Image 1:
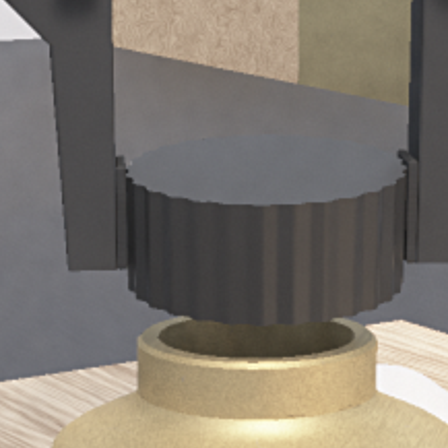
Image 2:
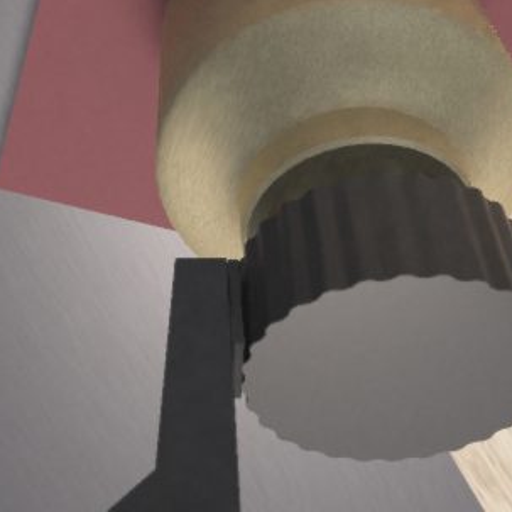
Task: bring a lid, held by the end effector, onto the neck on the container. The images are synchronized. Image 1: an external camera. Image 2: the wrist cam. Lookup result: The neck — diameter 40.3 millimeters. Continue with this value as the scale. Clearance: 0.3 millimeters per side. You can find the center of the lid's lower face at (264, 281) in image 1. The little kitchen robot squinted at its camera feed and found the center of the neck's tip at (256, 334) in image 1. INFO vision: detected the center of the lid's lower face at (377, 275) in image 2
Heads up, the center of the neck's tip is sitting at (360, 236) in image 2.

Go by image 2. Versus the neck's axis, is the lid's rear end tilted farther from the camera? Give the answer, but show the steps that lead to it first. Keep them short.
Leading end at (377, 275)
10 mm back along its center line: (388, 326)
If it were straight, that would be at (389, 321)
The difference has a component of 4.6 px farther from the camera
At about 4.58 px/mm, that's 4.6 / 4.58 = 1.0 mm
Its rear end leans asin(1.0 / 10) = 6° that way, so its leading end points closer to the camera
So: Yes
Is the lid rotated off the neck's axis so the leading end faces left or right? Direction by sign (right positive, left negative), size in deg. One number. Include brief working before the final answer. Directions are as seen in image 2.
Leading end at (377, 275)
10 mm back along its center line: (388, 326)
If it were straight, that would be at (389, 321)
The difference has a component of 2.3 px left
At about 6.67 px/mm, that's 2.3 / 6.67 = 0.3 mm
Its rear end leans asin(0.3 / 10) = 2° that way, so its leading end points right
So: 2
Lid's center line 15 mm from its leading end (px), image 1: (265, 193)
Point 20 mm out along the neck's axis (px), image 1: (256, 216)
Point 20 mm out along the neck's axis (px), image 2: (381, 325)
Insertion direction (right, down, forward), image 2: [0.00, -0.56, 0.83]
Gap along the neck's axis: 9.2 mm
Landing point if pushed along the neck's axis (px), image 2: (368, 237)
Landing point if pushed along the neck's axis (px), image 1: (264, 334)
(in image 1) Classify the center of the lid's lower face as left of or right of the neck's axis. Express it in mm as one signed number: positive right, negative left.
1.3
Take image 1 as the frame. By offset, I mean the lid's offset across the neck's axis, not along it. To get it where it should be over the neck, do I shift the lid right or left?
left
